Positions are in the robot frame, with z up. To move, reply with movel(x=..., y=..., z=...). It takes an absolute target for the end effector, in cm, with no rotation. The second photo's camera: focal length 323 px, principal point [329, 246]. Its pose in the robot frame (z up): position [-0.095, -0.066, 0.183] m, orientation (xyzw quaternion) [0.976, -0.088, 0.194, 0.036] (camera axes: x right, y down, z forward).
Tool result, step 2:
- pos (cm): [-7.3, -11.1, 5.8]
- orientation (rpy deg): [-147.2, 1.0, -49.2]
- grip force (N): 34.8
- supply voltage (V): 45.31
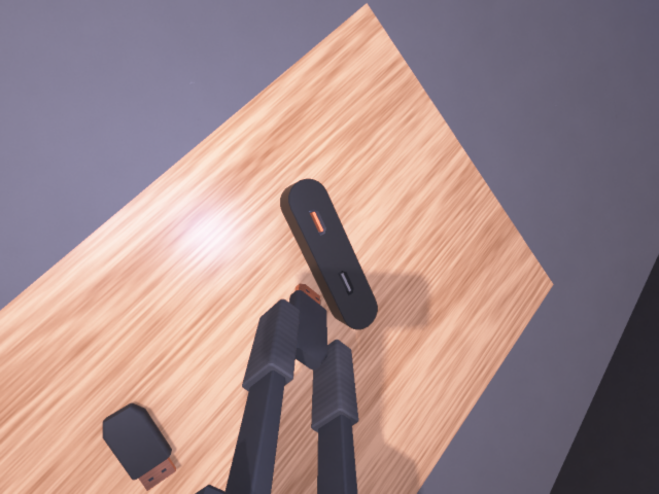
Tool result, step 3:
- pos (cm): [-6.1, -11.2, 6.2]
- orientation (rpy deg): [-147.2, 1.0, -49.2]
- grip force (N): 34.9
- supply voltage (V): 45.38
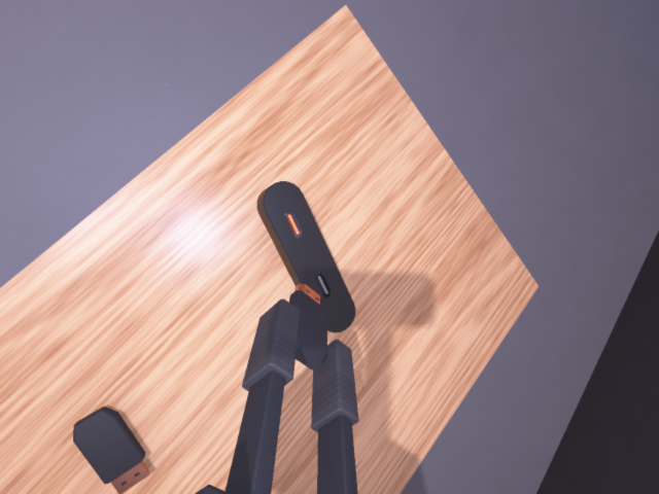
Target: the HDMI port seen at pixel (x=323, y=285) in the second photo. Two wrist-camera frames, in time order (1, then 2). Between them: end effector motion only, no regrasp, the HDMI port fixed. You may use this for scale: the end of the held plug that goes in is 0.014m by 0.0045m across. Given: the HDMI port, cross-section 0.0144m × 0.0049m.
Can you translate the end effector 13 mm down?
movel(x=-6.1, y=-11.2, z=4.9)
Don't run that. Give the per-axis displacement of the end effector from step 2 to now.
[1.2, -0.1, 0.4]
